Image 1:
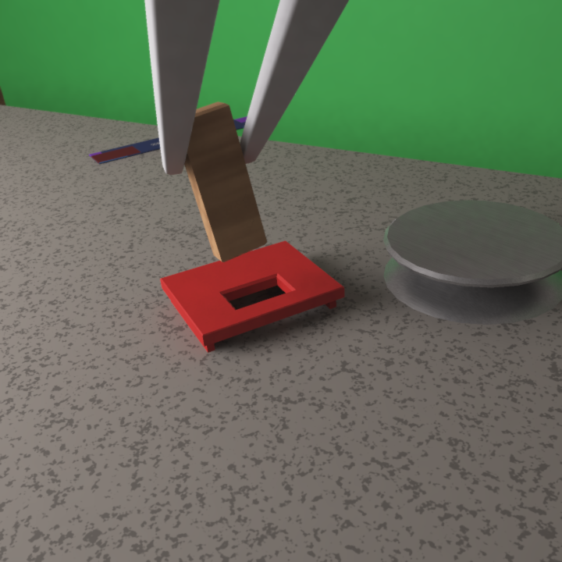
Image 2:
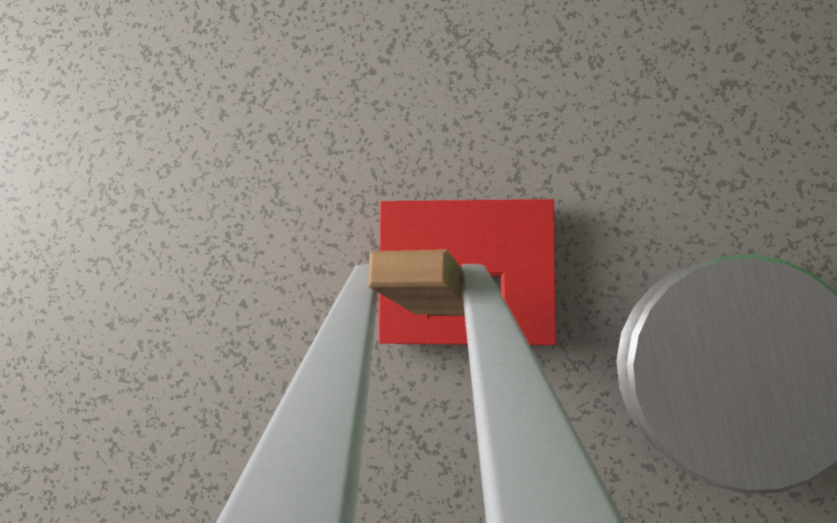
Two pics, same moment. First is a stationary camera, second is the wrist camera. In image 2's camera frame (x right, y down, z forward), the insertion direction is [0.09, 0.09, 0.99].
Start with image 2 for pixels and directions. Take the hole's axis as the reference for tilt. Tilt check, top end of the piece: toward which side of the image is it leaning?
Left
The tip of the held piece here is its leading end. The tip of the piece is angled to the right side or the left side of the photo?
It is angled to the right side.
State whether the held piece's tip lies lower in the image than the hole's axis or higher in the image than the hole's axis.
Lower
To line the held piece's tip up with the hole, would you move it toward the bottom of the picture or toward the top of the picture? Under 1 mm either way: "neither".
Up
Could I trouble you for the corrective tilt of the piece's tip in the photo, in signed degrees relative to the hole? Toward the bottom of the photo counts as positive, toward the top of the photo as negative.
-7°
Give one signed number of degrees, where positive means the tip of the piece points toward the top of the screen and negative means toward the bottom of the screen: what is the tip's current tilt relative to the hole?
-7
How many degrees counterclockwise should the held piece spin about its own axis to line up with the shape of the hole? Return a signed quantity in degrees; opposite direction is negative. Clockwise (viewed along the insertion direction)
0
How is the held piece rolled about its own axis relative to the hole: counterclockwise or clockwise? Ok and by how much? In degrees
0 degrees
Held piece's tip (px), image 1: [241, 251]
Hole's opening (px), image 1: [257, 290]
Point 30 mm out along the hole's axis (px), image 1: [249, 223]
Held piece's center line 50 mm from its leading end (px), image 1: [202, 123]
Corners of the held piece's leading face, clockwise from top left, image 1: [217, 257], [257, 240], [264, 244], [224, 262]
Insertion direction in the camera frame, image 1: [0.08, 0.86, 0.50]
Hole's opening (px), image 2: [465, 295]
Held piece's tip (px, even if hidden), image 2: [445, 301]
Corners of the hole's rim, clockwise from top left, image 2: [430, 275], [501, 274], [501, 316], [430, 315]
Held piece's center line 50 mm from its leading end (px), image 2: [411, 271]
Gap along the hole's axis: 21.1 mm
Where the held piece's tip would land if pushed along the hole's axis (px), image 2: [449, 302]
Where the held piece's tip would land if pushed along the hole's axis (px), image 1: [246, 297]
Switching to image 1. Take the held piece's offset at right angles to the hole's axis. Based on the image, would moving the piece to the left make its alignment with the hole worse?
Yes
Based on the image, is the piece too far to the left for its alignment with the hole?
Yes
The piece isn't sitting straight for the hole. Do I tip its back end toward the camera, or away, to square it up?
Toward
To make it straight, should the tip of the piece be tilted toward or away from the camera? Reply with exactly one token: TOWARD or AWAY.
AWAY
